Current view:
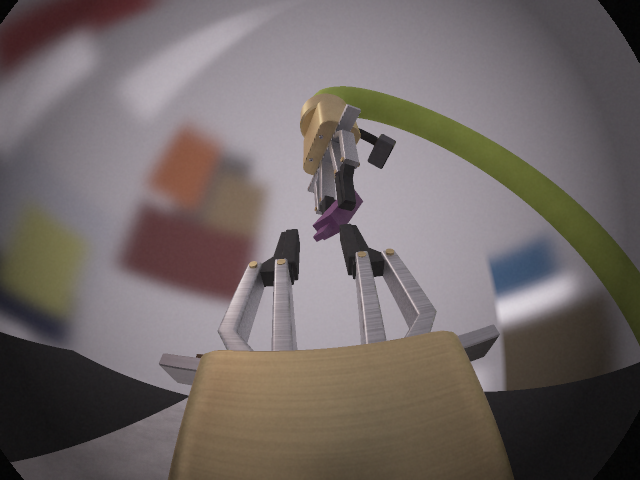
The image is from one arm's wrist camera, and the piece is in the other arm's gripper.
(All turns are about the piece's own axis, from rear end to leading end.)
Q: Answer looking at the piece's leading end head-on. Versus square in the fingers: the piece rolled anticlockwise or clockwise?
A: clockwise
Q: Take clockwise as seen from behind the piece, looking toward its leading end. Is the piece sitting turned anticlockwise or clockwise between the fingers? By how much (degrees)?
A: 21° anticlockwise
